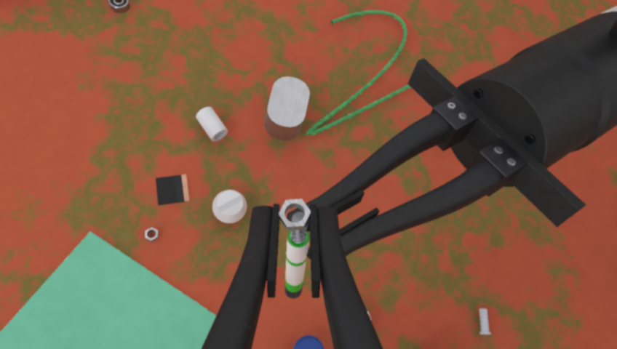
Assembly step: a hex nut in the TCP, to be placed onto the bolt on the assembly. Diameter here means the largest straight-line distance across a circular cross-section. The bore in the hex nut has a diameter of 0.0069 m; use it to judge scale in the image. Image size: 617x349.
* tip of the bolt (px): [300, 218]
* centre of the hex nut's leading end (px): [294, 216]
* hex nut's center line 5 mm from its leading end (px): [294, 212]
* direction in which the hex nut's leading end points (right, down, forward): [-0.03, 0.37, 0.93]
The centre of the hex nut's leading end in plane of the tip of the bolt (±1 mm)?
yes
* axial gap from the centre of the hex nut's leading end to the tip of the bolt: 1.0 mm
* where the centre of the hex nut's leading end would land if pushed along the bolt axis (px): [294, 218]
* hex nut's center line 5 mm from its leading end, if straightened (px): [295, 210]
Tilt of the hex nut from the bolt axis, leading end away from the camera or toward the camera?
away
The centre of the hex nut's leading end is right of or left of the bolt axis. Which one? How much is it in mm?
left, 1.9 mm
